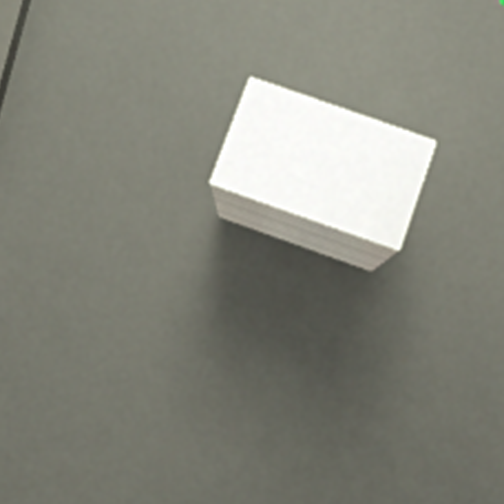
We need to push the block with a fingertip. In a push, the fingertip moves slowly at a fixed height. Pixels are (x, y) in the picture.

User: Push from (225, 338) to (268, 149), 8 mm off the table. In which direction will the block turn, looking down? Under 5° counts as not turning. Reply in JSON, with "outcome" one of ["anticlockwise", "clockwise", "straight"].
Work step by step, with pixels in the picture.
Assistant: In the picture, it goes mostly up.
The center of mass is at (316, 183). Projected to the push's height, it's at (311, 195).
The push's line passes left of the center of mass.
Pushing up, left of the center of mass, turns it clockwise.
Answer: {"outcome": "clockwise"}
